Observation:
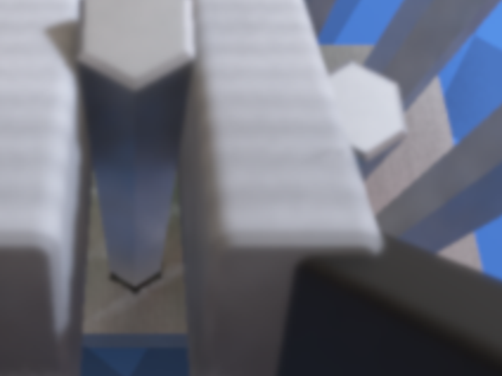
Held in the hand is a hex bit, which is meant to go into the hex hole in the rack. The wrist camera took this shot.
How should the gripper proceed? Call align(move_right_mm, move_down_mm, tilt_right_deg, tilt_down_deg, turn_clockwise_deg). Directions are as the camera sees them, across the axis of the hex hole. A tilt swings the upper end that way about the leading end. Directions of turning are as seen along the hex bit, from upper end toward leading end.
align(0.0, 0.0, 0, 0, 0)
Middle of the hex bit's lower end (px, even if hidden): (134, 256)
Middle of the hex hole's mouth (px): (134, 261)
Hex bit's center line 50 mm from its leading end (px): (134, 163)
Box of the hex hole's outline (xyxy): [109, 233, 159, 291]
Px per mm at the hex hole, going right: 6.2
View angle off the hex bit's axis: 10°
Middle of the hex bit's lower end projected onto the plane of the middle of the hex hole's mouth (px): (134, 261)
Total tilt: 0°
